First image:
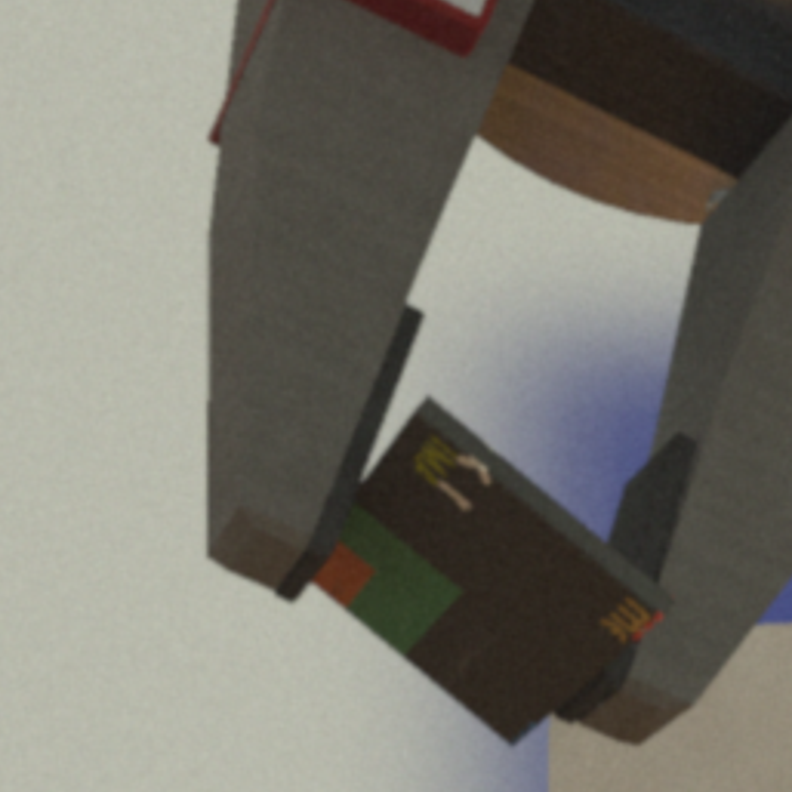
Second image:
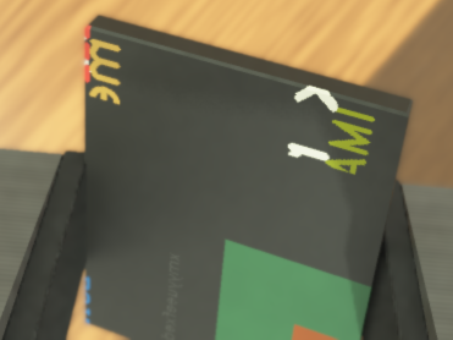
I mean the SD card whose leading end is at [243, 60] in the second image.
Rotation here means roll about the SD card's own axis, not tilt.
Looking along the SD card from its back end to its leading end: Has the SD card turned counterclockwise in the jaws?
Yes
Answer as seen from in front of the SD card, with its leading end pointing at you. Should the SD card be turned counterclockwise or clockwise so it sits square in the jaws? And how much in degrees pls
Counterclockwise, 17°
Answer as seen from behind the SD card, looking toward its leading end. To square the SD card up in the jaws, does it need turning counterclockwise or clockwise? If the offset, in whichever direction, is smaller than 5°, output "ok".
Clockwise
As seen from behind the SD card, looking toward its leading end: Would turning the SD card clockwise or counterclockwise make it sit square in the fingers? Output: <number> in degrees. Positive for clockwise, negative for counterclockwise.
17
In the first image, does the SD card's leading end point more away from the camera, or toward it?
Toward
